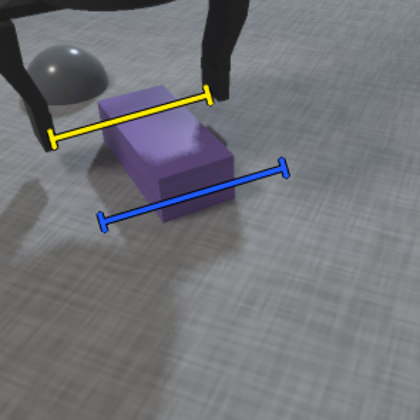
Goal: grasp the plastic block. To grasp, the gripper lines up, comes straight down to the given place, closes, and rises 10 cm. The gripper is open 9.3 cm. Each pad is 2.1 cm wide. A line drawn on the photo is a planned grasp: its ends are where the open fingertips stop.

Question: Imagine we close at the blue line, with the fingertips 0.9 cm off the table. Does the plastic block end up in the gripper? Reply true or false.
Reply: true
